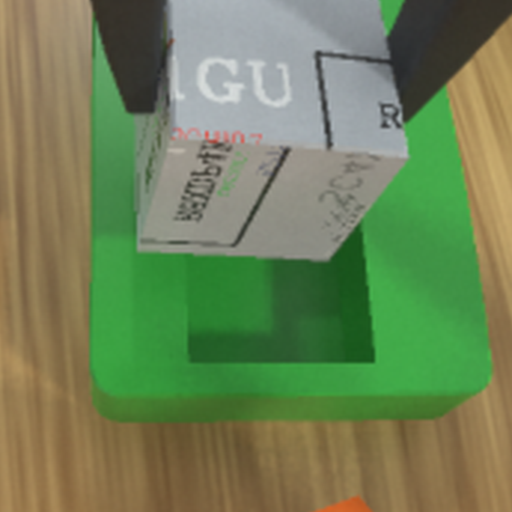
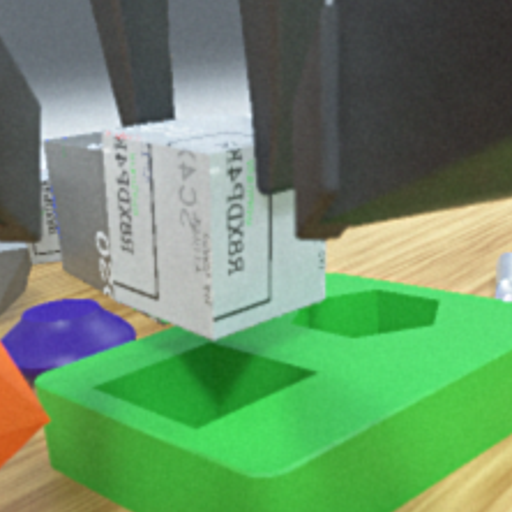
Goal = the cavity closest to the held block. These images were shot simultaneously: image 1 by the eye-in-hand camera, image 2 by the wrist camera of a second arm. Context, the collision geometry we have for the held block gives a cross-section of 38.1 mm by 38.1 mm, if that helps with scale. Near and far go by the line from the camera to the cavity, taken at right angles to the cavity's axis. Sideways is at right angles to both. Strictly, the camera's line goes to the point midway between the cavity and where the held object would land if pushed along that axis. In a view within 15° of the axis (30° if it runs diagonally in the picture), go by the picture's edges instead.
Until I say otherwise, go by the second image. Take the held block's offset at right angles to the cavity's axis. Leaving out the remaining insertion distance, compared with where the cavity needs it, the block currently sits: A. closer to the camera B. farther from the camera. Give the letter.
B
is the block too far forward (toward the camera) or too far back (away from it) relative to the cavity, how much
too far back, 19.7 mm
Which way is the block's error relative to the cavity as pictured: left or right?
Right
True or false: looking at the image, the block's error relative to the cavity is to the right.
True
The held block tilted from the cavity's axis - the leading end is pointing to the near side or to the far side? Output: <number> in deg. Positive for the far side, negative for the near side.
3.6
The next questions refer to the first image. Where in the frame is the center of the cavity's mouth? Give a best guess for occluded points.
(278, 273)
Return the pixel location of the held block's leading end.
(228, 171)
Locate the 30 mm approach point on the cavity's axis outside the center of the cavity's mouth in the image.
(308, 211)
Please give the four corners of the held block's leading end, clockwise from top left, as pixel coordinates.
(136, 90), (305, 104), (322, 258), (139, 249)
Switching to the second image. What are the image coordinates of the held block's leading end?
(218, 301)
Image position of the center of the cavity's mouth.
(204, 380)
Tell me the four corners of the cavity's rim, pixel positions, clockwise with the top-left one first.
(91, 387), (210, 341), (320, 372), (196, 429)
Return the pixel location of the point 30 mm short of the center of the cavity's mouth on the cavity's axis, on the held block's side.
(191, 257)
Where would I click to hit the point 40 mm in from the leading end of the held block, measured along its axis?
(215, 141)
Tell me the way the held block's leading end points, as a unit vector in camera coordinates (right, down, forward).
[0.03, 0.90, 0.43]
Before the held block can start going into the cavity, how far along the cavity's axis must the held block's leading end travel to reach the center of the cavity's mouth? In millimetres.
13.3 mm
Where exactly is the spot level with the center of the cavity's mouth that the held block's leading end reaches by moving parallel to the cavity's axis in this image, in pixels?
(223, 350)
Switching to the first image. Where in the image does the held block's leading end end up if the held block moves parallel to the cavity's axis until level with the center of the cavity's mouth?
(220, 200)
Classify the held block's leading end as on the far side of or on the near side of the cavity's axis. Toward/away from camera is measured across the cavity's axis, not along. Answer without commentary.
Far side
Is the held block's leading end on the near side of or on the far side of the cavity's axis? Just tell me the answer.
Far side
